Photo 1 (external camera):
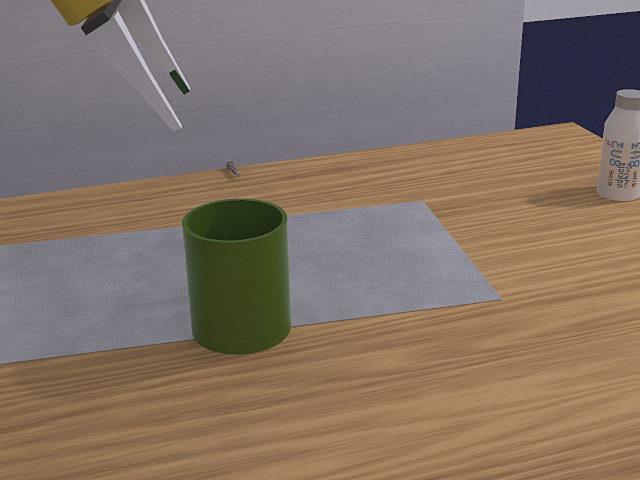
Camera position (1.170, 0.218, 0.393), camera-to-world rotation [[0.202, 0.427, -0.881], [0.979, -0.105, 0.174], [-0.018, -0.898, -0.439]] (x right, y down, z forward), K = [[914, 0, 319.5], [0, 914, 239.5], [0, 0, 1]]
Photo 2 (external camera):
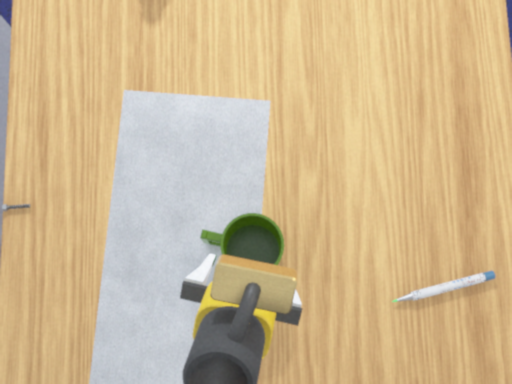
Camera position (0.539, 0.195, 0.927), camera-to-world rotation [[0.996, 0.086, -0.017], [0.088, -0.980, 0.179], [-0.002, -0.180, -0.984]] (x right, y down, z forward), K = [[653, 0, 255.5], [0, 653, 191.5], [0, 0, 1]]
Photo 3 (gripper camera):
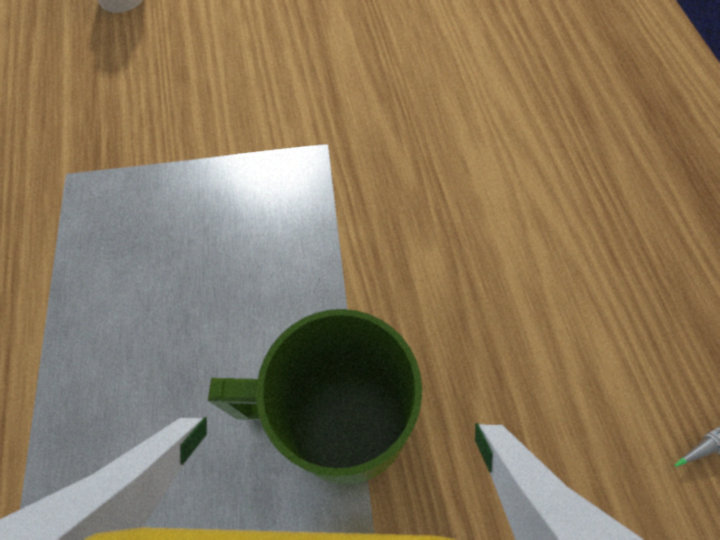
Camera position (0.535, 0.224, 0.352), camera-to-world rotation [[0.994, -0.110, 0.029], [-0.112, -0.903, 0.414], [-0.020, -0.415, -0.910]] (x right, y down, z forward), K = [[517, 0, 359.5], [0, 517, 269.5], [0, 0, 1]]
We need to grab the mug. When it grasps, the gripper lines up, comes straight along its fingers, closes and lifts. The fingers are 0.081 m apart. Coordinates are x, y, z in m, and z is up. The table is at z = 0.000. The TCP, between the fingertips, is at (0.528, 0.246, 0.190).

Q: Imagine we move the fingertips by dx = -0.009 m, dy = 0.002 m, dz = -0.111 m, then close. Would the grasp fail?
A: Yes.

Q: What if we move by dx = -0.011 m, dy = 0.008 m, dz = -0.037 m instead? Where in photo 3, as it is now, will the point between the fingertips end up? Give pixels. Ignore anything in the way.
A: (314, 423)

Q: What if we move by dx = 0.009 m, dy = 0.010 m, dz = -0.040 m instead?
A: (367, 411)

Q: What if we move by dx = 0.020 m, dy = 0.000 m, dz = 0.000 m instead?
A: (406, 420)

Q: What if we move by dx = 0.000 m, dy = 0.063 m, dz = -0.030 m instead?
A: (329, 278)
